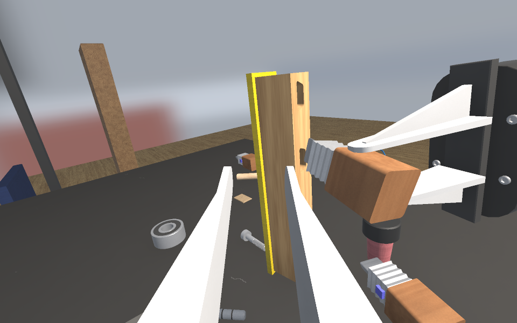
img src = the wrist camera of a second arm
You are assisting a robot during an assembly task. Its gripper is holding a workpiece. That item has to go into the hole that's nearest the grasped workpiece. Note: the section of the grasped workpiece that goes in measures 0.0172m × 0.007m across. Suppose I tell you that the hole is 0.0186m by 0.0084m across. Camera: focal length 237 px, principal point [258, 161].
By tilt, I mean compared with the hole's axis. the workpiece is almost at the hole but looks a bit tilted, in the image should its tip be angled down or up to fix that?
its tip should be angled down.

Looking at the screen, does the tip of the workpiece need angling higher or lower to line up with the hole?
Lower

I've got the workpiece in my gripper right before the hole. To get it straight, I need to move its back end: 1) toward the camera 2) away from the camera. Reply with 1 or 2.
2

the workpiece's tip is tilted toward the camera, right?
no

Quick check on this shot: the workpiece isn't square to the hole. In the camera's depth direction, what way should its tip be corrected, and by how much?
Toward the camera, 22°

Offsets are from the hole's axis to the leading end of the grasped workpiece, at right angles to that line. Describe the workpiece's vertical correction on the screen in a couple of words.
Move it down

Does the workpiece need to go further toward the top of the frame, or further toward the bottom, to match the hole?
Further toward the bottom

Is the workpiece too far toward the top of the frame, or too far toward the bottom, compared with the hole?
Too far toward the top

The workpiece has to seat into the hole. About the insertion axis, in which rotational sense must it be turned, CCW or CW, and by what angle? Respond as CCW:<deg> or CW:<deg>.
CCW:10

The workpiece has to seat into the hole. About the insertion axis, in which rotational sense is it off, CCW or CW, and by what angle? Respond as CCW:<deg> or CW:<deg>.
CW:10

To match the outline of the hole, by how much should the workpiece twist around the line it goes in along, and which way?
Anticlockwise, 10°.
